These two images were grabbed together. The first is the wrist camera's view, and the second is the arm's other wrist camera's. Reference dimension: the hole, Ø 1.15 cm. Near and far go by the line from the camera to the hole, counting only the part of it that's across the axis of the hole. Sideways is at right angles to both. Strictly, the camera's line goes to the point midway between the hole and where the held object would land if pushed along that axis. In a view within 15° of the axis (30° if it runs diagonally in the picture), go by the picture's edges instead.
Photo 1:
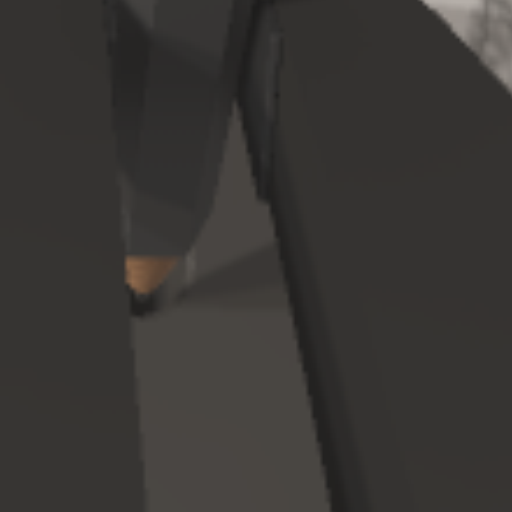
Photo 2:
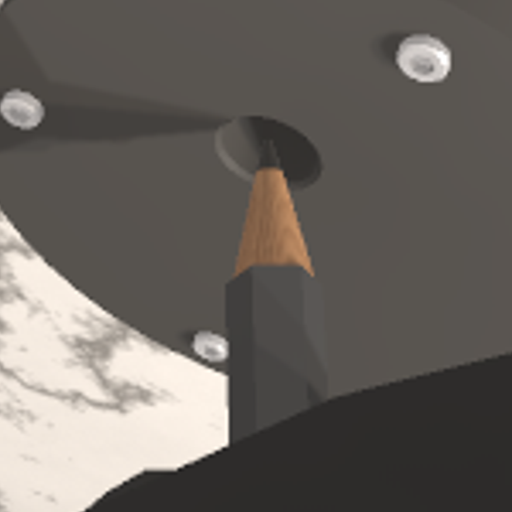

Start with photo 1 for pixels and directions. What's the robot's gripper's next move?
Tilt the gripped pencil's tail end 17° down in the image and 12° farther from the camera, pivoting on its leading end. Shift the gripped pencil 3.4 mm up in the image and 3.4 mm farther from the camera. Then push it straight in.

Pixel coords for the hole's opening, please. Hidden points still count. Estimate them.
[133, 256]

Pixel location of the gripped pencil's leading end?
[141, 297]

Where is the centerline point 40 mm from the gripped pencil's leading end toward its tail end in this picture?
[171, 77]

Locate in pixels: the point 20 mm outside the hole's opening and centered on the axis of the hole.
[223, 179]

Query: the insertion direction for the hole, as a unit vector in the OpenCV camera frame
[-0.34, 0.41, 0.85]

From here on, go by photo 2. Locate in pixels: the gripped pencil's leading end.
[267, 141]

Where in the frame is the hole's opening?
[267, 154]

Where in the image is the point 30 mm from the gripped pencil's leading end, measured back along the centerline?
[278, 392]

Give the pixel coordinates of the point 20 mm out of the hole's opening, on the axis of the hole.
[211, 293]

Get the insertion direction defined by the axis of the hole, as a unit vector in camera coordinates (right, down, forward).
[0.34, -0.88, 0.34]

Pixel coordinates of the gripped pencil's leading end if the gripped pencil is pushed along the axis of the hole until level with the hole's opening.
[273, 128]

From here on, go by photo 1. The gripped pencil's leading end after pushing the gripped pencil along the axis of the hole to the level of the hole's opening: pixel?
[132, 303]

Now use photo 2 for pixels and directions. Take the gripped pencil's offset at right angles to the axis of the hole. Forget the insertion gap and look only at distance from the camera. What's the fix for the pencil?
Move it away from the camera.

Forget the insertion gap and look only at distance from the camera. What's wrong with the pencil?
Too close to the camera.
